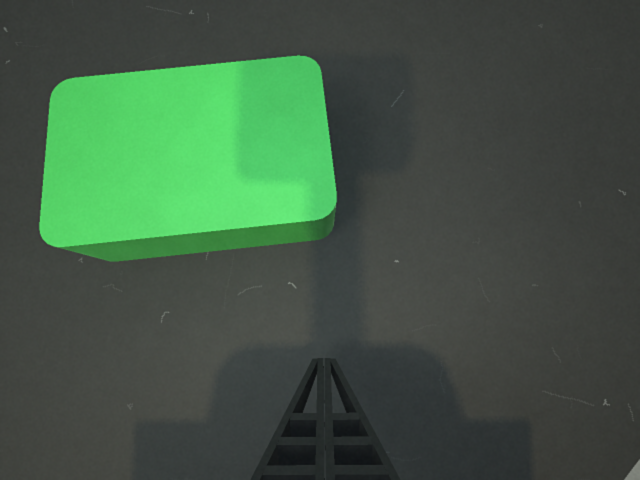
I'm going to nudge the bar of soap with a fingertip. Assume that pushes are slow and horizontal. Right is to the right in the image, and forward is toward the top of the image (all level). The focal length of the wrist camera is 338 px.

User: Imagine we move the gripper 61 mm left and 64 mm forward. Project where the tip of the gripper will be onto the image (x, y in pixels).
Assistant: [158, 180]

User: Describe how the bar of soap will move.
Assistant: It slides, and turns clockwise by about 25° (seen from above).

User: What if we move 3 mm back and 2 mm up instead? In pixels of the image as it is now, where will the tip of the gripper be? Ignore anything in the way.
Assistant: [324, 373]

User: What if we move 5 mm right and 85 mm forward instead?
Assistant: [336, 129]

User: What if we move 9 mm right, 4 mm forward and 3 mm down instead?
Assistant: [350, 350]
